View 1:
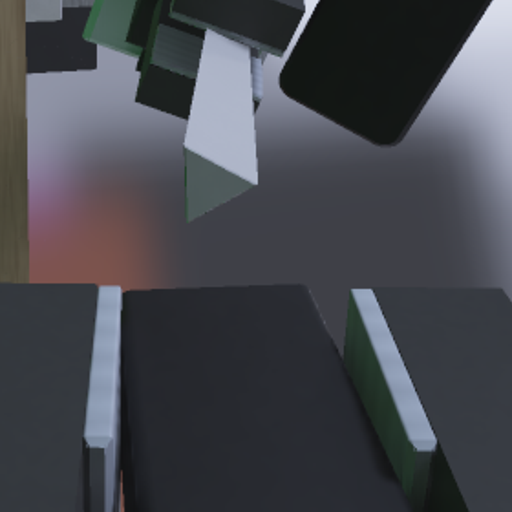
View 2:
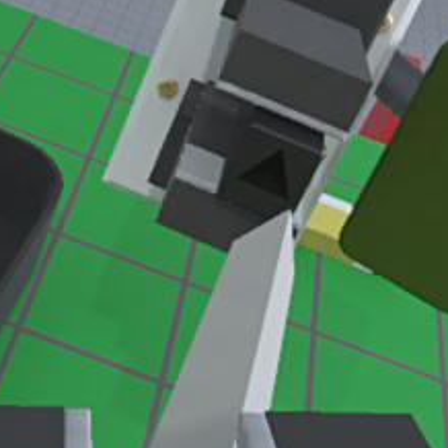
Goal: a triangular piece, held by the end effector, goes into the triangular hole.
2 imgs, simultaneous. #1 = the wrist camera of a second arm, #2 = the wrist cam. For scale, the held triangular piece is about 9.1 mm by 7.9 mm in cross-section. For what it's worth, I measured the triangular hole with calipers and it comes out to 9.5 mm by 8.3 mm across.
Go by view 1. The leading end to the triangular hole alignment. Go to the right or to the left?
left
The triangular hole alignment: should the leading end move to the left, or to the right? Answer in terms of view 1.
left
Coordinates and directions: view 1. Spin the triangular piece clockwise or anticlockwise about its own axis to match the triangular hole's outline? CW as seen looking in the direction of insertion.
anticlockwise
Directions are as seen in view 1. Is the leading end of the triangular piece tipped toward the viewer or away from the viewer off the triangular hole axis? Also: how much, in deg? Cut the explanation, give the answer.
toward, 8.4°
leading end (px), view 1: (209, 185)
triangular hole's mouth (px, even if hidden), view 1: (211, 357)
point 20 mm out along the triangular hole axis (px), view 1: (180, 232)
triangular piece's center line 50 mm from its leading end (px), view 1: (218, 79)
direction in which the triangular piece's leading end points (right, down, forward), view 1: [-0.10, 0.24, -0.97]
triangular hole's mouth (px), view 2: (268, 175)
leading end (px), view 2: (272, 241)
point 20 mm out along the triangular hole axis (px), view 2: (260, 232)
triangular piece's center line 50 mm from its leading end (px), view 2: (229, 398)
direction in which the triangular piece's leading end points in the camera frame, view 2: [0.26, -0.19, 0.95]
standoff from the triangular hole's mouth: 29.0 mm
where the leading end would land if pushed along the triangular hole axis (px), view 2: (283, 156)
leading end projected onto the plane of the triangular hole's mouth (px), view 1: (265, 347)
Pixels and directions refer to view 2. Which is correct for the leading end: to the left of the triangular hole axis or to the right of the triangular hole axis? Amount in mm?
right, 1.9 mm
